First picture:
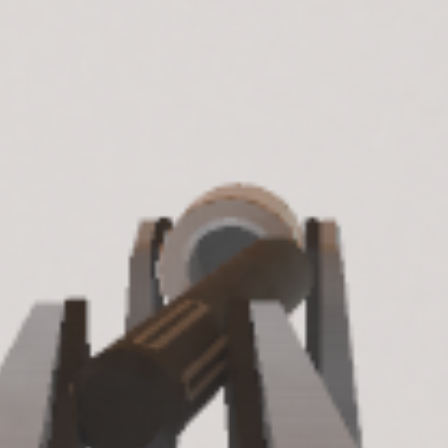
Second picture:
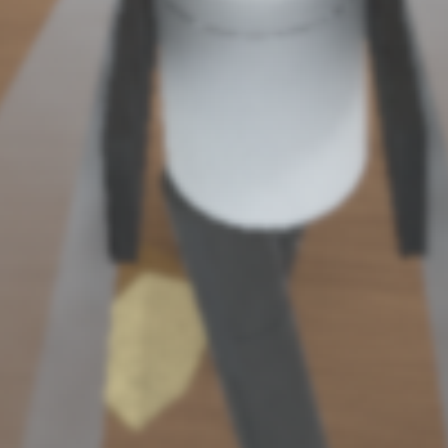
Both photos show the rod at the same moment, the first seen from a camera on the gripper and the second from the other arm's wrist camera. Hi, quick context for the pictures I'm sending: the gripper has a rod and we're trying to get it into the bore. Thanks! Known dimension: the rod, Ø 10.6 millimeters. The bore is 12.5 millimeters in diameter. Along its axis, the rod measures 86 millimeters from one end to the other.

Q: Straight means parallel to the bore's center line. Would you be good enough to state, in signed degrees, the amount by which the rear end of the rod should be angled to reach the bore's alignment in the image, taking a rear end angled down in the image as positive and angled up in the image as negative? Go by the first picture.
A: -2°

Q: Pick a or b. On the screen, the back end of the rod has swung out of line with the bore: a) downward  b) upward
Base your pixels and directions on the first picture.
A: a

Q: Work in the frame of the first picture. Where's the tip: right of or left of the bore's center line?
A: right

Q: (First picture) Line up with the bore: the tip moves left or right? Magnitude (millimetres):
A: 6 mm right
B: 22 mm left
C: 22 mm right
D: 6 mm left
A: D

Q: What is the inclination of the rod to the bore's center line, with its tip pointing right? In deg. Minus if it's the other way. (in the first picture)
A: 9

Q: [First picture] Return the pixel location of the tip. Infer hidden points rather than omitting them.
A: (276,273)

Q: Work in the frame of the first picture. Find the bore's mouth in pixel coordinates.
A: (230,271)

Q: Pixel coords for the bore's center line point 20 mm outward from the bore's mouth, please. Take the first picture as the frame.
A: (224,288)

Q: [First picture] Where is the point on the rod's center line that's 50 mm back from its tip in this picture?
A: (202,338)

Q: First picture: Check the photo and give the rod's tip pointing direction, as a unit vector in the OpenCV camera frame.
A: [0.28, -0.04, 0.96]

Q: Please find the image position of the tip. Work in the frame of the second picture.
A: (205,165)

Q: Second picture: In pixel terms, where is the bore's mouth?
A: (265,150)

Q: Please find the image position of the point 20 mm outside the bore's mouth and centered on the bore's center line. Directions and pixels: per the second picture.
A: (270,272)

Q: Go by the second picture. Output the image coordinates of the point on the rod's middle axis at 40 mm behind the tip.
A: (270,400)

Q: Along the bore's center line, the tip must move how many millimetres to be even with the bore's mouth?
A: 2 mm

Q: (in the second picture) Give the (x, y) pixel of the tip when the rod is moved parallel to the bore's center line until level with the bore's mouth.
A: (204,152)

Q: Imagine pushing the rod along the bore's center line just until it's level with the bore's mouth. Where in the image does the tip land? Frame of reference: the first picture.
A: (276,271)

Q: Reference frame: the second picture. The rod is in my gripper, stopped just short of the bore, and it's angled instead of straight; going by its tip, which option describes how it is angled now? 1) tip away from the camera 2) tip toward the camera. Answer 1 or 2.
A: 1
